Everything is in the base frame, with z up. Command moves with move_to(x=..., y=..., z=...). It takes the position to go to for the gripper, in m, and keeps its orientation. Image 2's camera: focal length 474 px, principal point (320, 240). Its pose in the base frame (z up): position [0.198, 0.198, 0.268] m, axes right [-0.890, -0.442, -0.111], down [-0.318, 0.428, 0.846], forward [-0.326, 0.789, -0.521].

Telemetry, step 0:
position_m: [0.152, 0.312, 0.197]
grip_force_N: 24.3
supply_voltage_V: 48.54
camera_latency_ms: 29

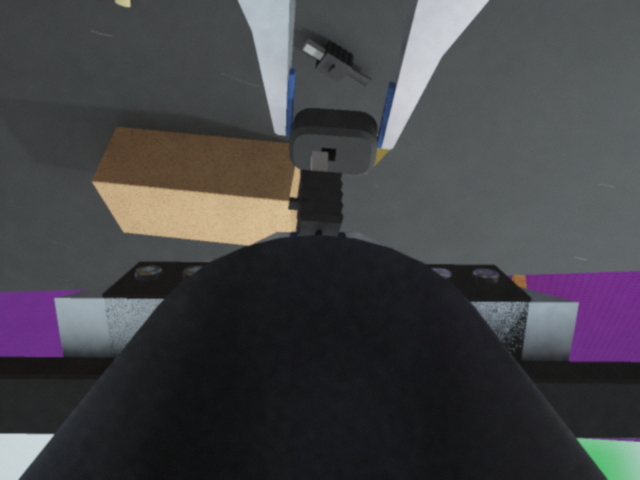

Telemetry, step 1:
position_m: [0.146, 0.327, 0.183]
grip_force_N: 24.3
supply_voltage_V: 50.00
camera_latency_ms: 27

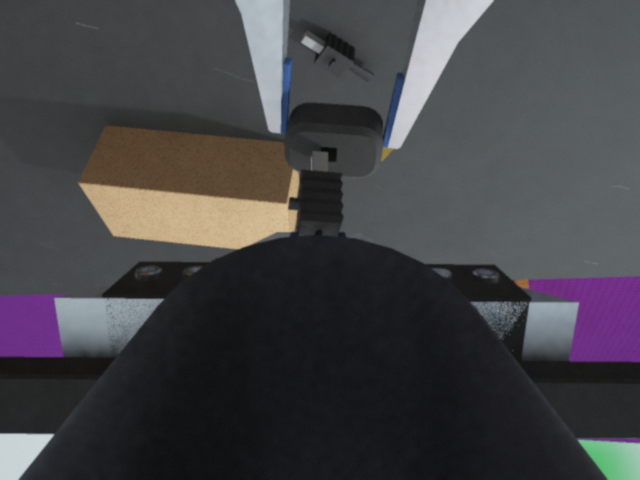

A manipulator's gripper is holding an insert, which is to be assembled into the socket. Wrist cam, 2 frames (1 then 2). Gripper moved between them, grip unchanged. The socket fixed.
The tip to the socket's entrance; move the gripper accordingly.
move_to(x=0.143, y=0.326, z=0.182)
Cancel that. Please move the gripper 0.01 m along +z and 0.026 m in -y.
move_to(x=0.146, y=0.301, z=0.193)
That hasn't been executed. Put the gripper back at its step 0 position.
move_to(x=0.152, y=0.312, z=0.197)
